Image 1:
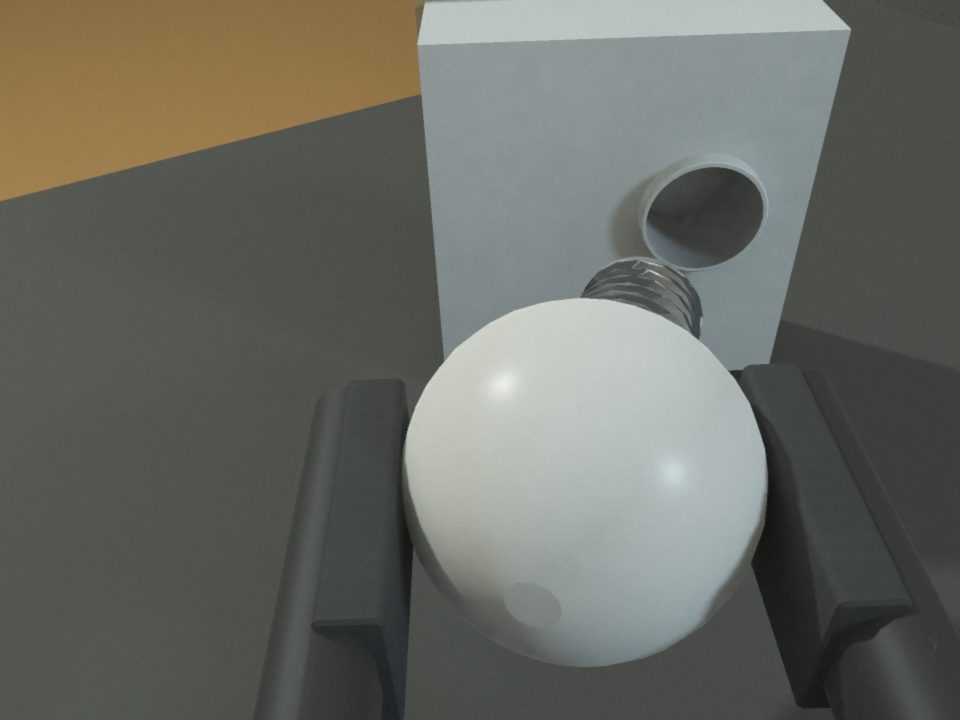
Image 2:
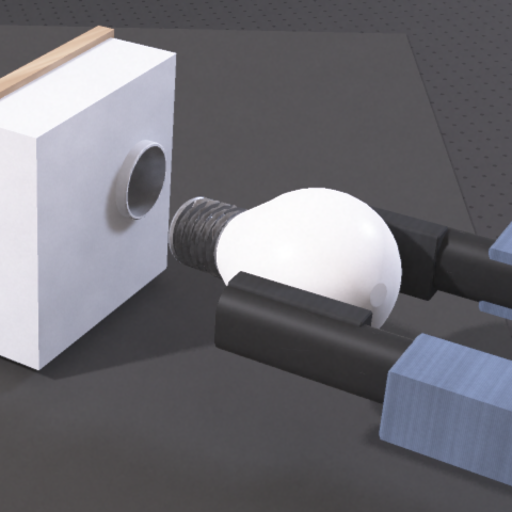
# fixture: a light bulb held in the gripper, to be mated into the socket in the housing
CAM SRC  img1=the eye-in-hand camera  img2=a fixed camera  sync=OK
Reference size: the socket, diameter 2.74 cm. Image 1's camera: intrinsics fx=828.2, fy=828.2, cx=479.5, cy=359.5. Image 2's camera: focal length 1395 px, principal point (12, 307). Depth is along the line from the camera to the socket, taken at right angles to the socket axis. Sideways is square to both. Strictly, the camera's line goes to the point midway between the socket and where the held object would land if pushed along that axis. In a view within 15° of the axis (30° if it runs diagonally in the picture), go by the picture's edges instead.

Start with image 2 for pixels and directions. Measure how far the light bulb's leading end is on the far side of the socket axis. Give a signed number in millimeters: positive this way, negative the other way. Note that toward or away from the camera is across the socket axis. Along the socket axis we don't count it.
-15.0

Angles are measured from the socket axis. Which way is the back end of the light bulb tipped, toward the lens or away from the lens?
Toward the lens

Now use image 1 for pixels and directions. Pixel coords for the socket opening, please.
(704, 219)

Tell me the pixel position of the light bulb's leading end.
(641, 310)

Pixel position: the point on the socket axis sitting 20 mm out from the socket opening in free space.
(722, 267)

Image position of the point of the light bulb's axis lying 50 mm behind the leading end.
(591, 446)

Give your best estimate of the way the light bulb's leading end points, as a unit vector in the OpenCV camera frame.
[0.32, -0.49, 0.81]

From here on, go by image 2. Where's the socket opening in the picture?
(147, 181)

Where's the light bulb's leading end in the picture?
(193, 230)

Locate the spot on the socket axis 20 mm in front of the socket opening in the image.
(193, 195)

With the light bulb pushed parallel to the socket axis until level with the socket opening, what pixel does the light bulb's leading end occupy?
(119, 207)

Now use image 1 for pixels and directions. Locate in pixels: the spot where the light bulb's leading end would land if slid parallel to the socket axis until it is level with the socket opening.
(622, 231)
